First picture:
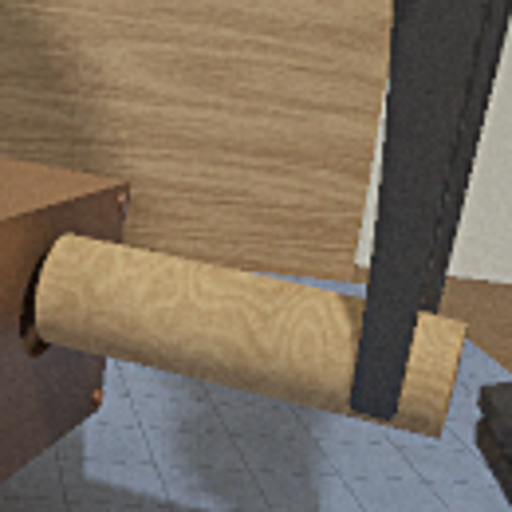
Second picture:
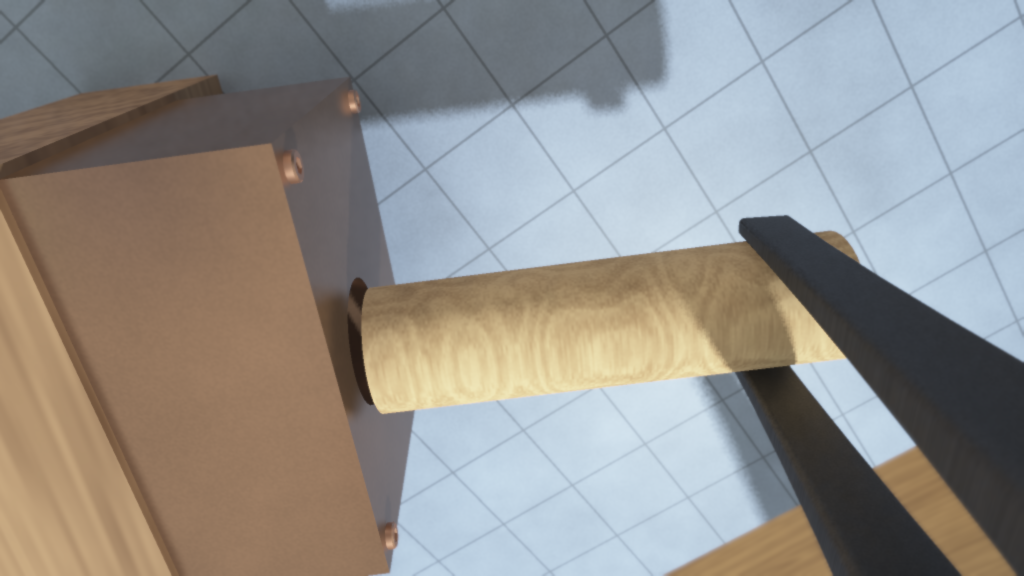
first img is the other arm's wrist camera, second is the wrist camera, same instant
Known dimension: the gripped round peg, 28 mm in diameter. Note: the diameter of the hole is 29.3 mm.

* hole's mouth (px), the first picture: (45, 302)
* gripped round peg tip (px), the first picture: (59, 288)
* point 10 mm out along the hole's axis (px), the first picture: (81, 311)
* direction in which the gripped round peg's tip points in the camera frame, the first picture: [-0.92, -0.24, 0.32]
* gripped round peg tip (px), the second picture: (378, 350)
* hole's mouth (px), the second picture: (366, 340)
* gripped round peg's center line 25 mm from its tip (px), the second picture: (489, 336)
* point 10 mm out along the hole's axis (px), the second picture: (409, 335)
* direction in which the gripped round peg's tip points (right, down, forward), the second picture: [-0.99, 0.12, 0.03]
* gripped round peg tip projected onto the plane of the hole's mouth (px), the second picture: (362, 351)
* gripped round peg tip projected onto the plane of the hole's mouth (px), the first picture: (47, 285)
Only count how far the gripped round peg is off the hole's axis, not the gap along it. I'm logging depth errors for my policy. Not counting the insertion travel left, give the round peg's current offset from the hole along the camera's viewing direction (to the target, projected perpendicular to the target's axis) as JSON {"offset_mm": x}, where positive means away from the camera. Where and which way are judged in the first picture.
{"offset_mm": -1.5}
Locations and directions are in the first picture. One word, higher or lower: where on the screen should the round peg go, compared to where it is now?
lower
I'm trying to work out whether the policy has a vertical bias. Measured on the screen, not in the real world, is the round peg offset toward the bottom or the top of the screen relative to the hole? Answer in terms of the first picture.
Top
